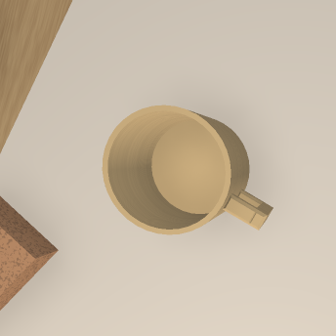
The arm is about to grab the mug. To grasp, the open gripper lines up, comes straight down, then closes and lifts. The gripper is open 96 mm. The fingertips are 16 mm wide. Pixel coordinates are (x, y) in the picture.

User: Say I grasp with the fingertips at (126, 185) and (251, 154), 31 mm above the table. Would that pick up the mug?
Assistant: Yes.
